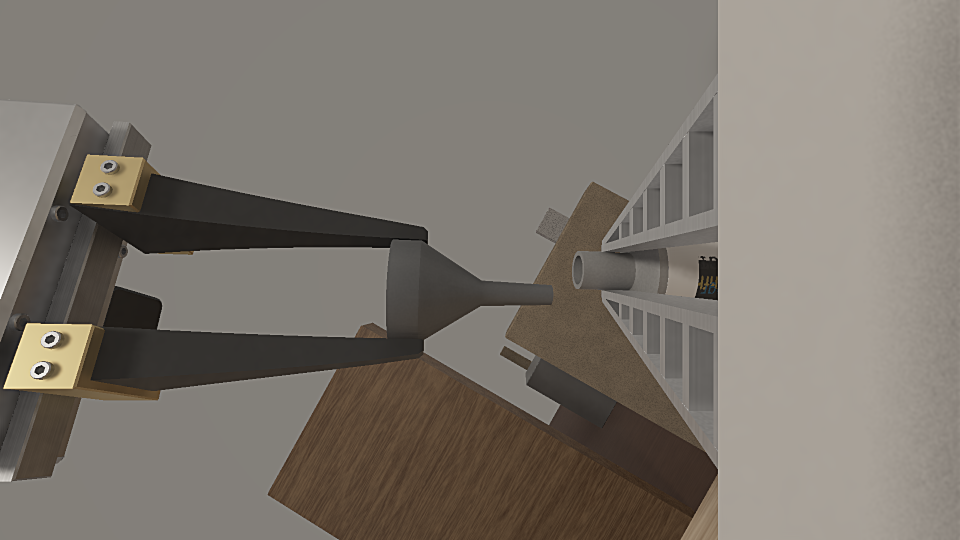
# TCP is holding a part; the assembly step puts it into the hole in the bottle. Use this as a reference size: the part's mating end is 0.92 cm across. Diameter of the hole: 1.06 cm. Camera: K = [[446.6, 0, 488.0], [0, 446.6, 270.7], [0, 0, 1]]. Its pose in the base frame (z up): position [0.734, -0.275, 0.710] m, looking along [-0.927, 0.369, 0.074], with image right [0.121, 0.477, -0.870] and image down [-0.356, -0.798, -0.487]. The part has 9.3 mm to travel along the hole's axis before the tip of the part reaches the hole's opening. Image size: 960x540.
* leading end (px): x=550, y=295
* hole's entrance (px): x=577, y=270
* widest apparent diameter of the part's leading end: 20 px
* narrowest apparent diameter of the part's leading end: 5 px
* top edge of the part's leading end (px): x=551, y=285
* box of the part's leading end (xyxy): [548, 285, 553, 305]
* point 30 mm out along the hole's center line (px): x=496, y=267
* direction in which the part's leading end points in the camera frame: [0.99, 0.03, 0.12]
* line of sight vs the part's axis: 75.3°
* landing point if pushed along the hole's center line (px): x=575, y=295
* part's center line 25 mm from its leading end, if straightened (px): x=482, y=293

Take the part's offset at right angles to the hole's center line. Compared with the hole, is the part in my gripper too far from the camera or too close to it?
It's too far from the camera.

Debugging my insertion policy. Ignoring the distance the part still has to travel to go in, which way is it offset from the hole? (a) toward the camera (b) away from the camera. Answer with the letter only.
b

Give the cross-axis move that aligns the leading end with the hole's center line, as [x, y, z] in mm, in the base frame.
[5.1, 7.1, 4.0]

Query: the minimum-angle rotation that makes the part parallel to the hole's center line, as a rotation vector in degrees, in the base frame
[0, 0, 0]

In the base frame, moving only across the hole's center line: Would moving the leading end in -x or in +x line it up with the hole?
+x
